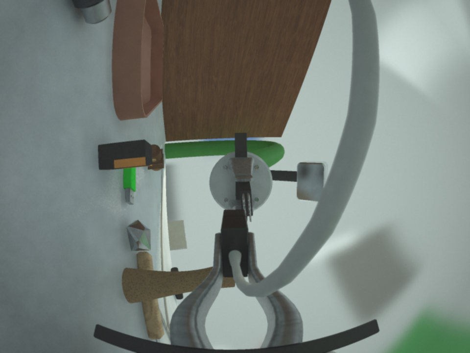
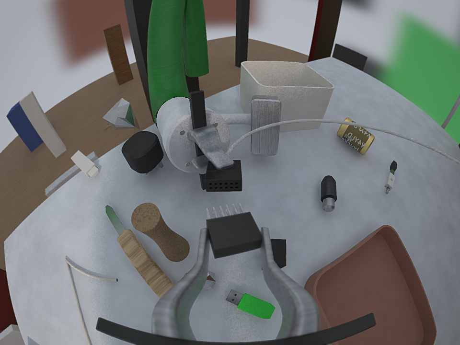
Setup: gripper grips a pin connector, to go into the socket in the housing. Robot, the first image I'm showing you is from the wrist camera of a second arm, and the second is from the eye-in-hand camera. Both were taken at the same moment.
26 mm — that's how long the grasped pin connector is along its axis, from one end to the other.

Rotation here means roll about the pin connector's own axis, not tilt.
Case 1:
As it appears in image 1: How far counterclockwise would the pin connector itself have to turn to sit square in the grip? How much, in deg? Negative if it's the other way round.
-5
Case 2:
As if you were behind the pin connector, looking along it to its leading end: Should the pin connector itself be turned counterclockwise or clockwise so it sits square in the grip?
Counterclockwise
